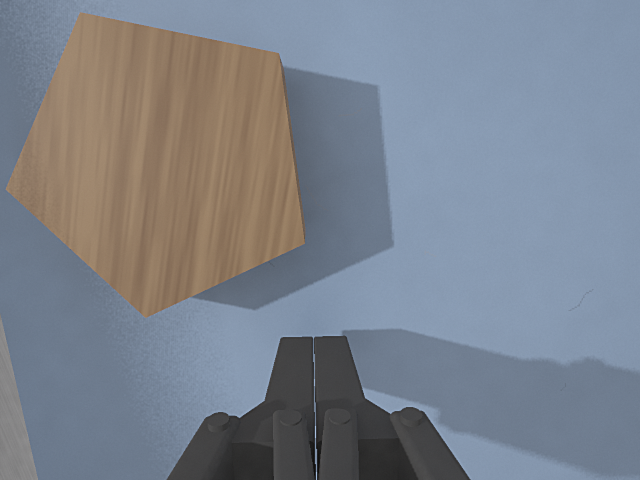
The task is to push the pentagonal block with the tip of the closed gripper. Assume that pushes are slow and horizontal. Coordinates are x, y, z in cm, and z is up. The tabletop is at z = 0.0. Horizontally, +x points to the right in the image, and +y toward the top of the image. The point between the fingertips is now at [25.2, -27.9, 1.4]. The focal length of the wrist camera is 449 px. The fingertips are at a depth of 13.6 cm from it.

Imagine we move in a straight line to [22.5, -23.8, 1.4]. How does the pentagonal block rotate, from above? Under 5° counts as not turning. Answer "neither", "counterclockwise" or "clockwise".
neither

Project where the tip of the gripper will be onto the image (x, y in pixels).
[218, 231]

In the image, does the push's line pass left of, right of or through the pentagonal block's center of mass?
Through it

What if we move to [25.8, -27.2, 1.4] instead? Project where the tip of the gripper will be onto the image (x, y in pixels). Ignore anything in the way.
[333, 342]

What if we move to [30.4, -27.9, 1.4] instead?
[485, 362]

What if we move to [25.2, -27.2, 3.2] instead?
[314, 370]
